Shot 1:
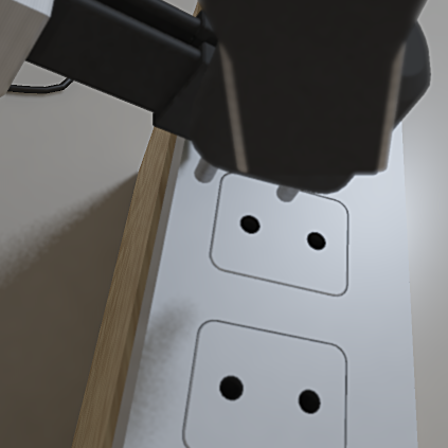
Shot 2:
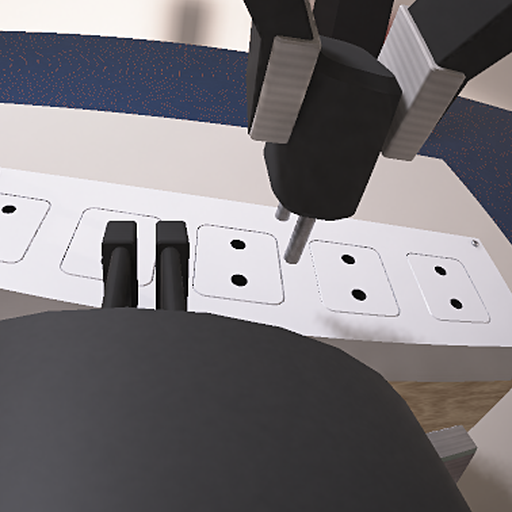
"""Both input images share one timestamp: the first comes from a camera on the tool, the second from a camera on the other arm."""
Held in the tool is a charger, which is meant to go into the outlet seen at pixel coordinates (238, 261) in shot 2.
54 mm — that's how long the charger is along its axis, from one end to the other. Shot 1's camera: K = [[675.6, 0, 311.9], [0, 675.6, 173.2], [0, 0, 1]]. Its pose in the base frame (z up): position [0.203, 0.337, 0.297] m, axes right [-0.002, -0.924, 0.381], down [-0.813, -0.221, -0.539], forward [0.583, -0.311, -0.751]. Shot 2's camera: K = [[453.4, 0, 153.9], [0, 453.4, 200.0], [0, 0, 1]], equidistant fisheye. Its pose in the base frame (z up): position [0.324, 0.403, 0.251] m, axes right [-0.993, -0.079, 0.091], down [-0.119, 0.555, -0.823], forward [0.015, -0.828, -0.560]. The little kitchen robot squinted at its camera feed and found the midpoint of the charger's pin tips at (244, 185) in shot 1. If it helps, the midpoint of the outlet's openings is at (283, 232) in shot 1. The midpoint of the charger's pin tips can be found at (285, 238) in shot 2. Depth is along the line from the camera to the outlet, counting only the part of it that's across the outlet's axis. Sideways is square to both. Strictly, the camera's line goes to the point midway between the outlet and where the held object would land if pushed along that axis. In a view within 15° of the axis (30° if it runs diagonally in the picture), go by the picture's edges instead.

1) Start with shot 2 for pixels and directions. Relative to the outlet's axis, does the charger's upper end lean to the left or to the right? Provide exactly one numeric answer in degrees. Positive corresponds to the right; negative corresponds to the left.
2.2
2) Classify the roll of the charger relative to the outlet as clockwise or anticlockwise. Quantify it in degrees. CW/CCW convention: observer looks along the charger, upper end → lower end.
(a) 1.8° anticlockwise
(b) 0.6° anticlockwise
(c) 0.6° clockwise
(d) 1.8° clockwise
a
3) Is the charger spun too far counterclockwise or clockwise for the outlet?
Counterclockwise
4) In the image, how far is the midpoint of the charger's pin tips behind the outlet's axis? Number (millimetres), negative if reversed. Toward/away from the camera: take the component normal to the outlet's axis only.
-16.4
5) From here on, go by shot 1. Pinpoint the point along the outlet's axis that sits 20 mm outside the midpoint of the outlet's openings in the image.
(312, 194)
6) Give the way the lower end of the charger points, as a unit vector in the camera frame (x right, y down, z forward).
[-0.38, 0.51, 0.77]
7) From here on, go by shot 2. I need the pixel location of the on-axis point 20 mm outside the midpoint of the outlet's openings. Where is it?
(251, 215)
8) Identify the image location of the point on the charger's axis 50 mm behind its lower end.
(342, 69)
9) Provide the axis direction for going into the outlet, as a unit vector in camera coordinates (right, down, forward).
[-0.09, 0.82, 0.56]
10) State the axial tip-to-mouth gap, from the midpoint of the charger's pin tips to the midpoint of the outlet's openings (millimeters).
26.8 mm
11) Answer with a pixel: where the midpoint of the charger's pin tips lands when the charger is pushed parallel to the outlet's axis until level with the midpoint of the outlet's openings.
(263, 303)
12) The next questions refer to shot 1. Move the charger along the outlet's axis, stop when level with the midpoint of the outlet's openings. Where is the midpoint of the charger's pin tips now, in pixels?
(212, 241)
